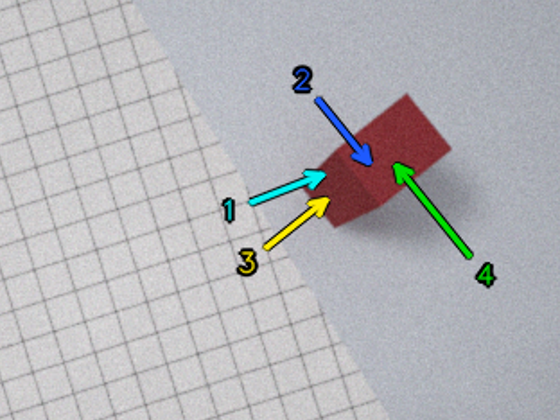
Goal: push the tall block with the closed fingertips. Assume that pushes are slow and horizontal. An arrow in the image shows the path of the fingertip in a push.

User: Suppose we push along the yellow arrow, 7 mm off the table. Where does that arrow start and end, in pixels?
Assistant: From [266, 247] to [325, 200]

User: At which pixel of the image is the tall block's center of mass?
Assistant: [365, 169]

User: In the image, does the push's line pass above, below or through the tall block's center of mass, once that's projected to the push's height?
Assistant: Through it

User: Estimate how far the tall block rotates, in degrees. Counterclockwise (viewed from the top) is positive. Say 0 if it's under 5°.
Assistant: 0
